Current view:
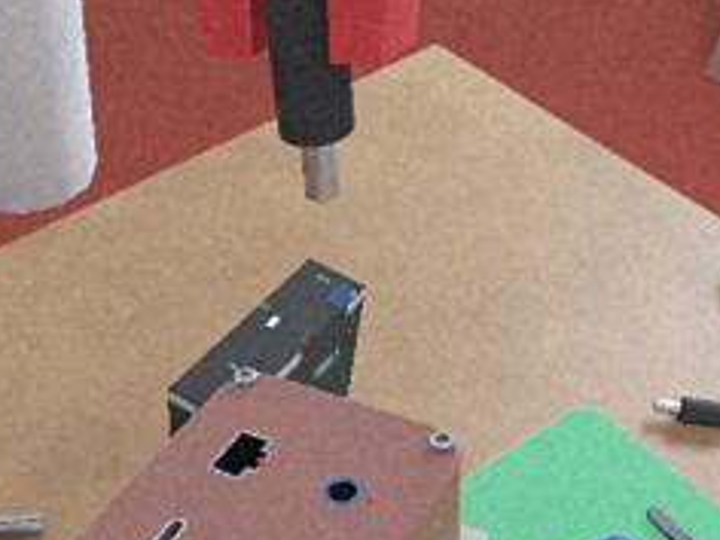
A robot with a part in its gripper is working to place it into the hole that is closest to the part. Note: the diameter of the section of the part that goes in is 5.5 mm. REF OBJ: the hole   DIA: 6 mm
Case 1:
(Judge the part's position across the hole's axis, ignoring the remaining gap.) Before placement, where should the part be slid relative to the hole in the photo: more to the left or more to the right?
It should be slid more to the left.
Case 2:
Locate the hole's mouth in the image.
x=342, y=491
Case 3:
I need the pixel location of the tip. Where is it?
x=323, y=196
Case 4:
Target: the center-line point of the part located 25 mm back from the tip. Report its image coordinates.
x=307, y=29
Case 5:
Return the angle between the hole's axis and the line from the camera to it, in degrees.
45°
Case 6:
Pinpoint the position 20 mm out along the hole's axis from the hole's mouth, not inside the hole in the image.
x=334, y=416
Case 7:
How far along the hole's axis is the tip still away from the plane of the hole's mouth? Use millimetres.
63 mm
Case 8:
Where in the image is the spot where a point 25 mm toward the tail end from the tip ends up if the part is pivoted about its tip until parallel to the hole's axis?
x=307, y=29
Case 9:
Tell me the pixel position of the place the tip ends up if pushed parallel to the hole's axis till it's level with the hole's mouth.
x=349, y=484
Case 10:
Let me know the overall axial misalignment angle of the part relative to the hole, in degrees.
0°
